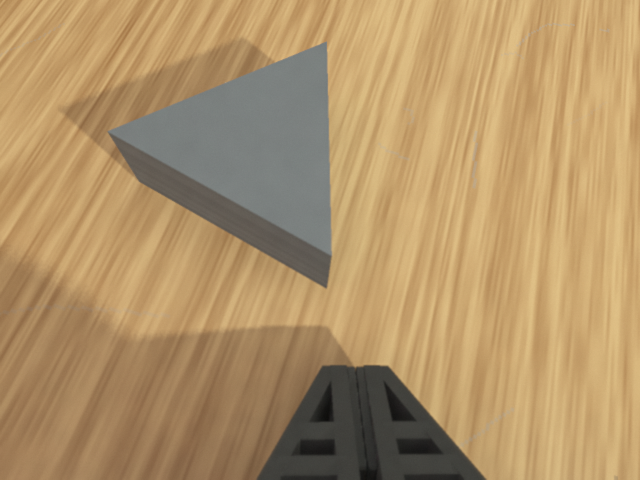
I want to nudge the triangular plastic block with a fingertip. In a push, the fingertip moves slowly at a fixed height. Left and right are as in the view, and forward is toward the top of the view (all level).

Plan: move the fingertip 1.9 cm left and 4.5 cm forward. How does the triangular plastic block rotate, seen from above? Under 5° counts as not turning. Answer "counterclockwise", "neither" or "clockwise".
counterclockwise

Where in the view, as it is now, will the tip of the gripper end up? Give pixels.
(268, 190)
